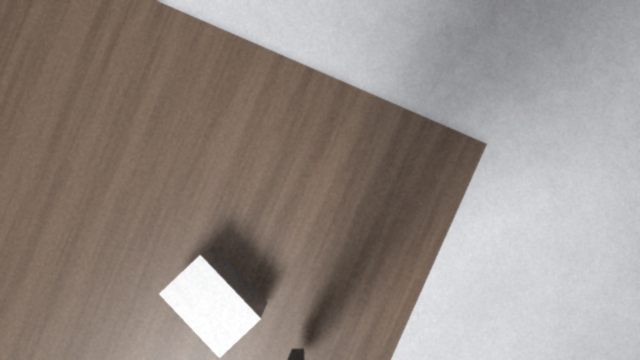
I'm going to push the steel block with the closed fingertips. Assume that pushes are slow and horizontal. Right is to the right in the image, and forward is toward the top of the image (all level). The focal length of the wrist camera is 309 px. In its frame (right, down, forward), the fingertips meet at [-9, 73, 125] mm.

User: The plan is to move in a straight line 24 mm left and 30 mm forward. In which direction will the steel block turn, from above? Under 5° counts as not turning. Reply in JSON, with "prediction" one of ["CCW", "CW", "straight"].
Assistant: {"prediction": "CCW"}
